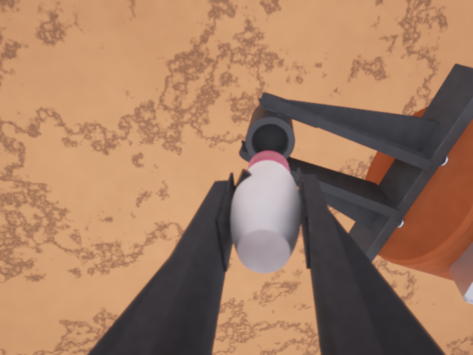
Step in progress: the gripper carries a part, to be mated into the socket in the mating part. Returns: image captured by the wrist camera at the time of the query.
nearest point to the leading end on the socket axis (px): (268, 169)
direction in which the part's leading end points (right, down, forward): [0.10, -0.41, 0.91]
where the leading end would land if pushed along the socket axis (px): (270, 142)
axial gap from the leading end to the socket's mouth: 29.1 mm
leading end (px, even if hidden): (268, 169)
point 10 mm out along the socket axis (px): (269, 150)
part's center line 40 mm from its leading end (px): (264, 239)
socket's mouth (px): (270, 142)
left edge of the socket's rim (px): (252, 141)
